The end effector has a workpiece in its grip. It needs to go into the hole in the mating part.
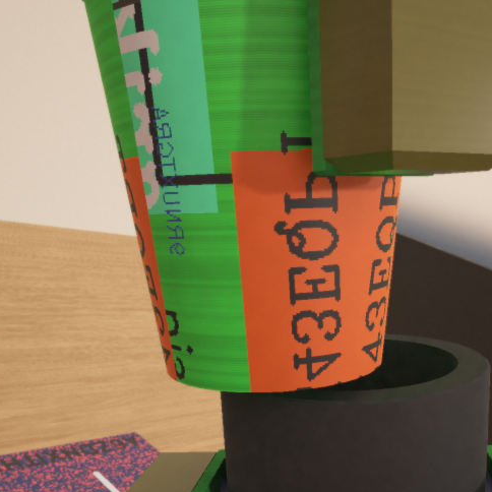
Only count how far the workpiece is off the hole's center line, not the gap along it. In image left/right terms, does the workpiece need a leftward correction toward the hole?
No
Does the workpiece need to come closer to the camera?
No.
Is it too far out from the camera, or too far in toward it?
Too far in toward the camera, 10.7 mm.
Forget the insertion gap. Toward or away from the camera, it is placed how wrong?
Too much toward the camera
